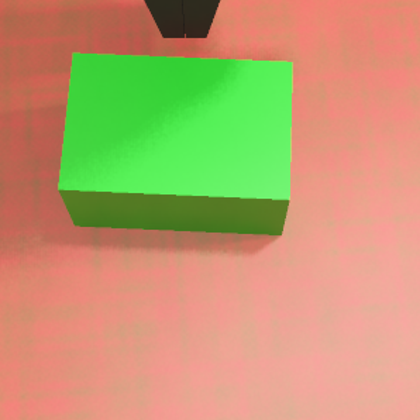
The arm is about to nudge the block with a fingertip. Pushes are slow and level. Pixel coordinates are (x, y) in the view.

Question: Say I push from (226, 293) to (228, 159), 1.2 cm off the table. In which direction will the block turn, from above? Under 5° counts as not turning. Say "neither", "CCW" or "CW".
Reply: CCW
